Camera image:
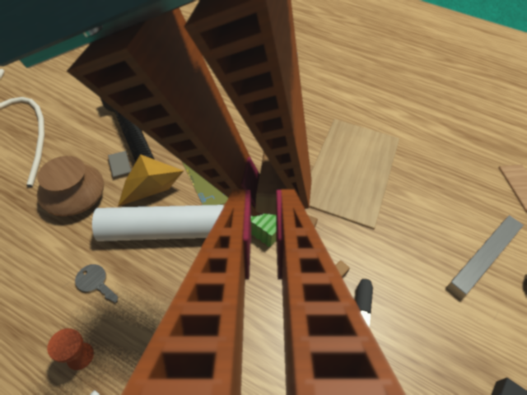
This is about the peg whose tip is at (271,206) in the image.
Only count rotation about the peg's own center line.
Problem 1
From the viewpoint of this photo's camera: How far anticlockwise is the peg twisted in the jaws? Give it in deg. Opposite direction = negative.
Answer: -25.7
